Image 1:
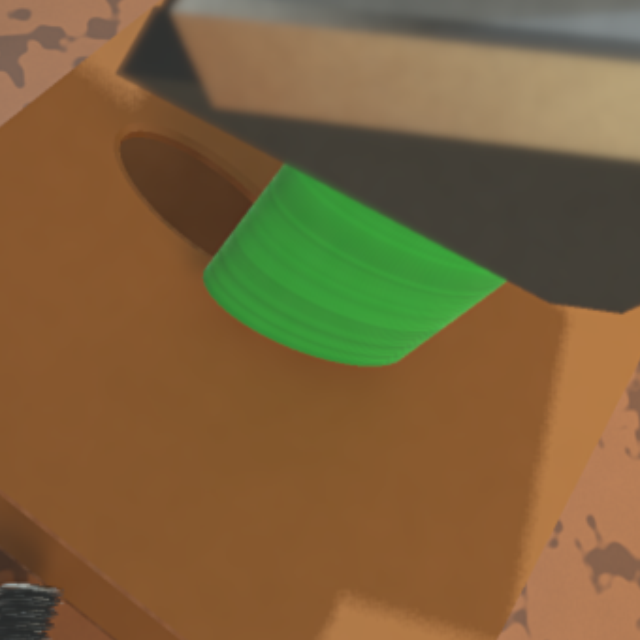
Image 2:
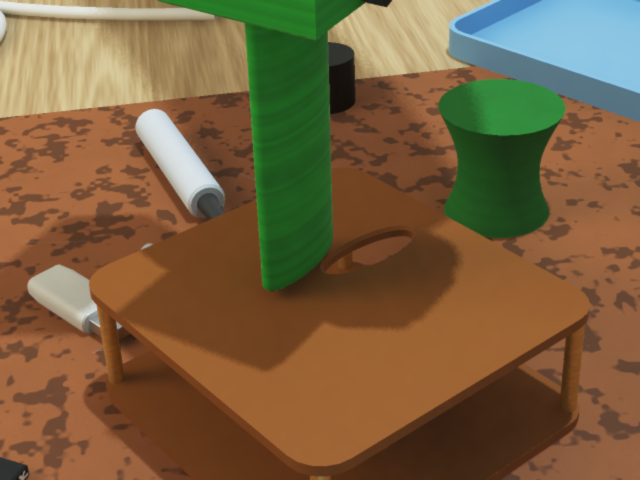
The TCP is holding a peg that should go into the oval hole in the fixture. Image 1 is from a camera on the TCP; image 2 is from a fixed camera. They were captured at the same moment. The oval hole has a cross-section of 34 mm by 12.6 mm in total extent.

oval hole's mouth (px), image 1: (209, 202)
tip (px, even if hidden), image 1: (305, 314)
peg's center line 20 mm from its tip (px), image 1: (352, 269)
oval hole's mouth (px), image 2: (369, 249)
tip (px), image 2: (298, 262)
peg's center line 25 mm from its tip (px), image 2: (295, 190)
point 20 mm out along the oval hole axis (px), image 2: (368, 191)
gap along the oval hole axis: 2.9 mm
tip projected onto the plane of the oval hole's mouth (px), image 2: (299, 270)
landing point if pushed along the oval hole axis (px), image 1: (300, 320)
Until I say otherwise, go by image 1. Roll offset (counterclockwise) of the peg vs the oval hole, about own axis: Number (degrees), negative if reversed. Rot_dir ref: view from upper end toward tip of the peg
18.9
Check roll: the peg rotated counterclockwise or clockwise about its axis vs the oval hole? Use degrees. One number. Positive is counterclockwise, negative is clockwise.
18.9
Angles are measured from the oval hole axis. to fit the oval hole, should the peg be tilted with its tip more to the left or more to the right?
right
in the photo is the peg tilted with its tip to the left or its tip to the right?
left
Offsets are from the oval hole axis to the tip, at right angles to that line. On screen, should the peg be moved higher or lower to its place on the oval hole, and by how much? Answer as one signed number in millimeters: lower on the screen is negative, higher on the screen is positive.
+16.2 mm
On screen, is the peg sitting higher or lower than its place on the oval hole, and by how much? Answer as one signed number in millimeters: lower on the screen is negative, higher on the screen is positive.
-16.2 mm
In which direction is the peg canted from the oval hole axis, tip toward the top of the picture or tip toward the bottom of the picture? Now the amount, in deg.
1.5 deg down
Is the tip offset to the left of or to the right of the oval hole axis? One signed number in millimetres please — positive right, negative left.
16.8
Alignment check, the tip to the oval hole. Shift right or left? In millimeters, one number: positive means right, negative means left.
-16.8
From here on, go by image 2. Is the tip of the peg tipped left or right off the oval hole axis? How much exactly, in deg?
0.6 deg left
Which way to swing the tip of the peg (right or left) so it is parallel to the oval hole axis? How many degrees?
0.6 deg right
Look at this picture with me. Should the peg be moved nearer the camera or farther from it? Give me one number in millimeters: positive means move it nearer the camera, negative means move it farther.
-10.2 mm
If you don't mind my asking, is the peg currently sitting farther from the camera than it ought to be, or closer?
closer
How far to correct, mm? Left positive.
-21.0 mm
